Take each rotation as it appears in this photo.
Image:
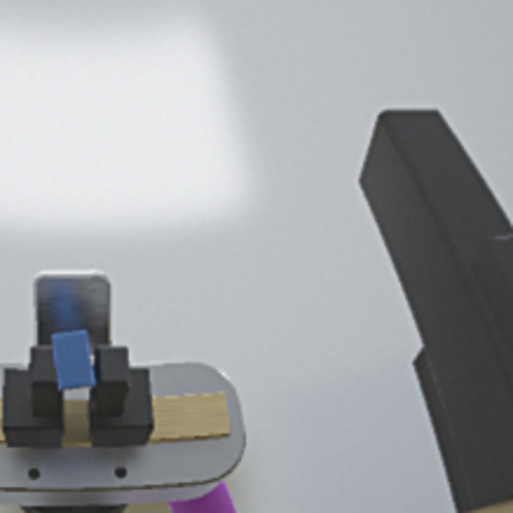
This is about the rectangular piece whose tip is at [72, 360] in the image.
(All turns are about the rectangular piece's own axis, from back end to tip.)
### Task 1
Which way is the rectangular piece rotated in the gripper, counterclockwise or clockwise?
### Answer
Counterclockwise
